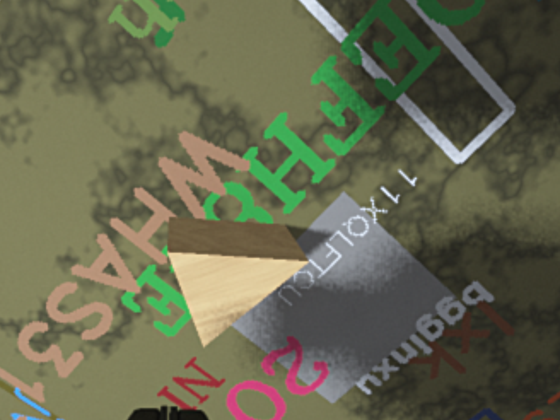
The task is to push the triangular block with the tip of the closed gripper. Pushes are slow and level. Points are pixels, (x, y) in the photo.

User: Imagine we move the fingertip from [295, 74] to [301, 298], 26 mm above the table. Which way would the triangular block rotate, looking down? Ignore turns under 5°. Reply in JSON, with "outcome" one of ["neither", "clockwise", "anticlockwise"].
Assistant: {"outcome": "clockwise"}
